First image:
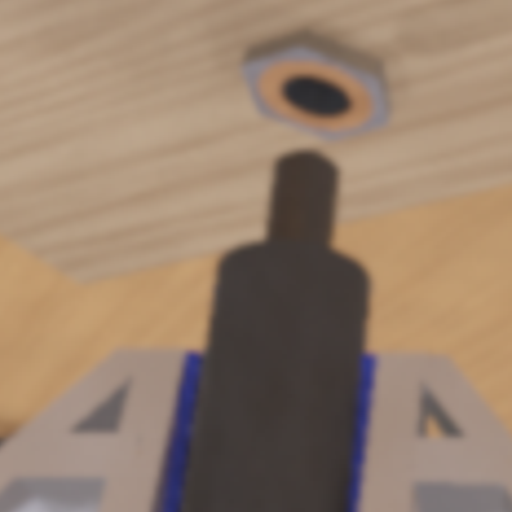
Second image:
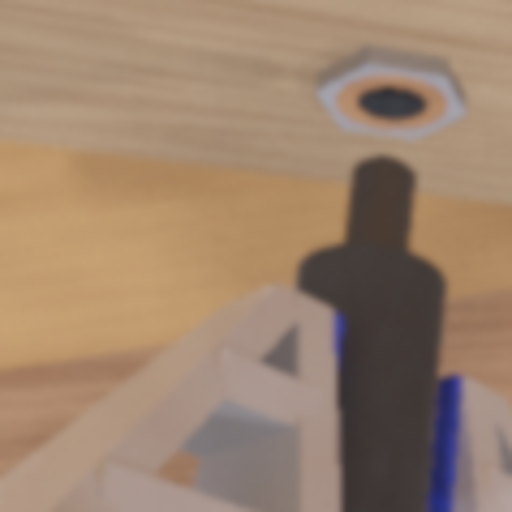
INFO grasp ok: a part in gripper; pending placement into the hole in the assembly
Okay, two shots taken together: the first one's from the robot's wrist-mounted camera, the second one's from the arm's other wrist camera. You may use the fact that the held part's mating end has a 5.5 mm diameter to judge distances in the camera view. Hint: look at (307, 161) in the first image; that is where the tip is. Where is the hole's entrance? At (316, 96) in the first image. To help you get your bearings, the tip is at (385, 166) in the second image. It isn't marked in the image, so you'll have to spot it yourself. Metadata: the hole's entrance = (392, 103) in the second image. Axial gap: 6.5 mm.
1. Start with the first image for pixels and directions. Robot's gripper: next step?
Swing the part's rear end 6.3° left, pivoting on its tip. Shift the part 0.6 mm left. Then push it straight in.
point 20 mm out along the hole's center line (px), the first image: (263, 302)
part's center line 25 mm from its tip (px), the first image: (276, 440)
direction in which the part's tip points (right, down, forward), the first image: [-0.01, -0.89, 0.46]
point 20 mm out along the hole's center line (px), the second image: (388, 314)
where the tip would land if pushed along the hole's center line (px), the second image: (386, 100)
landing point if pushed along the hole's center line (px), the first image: (324, 97)
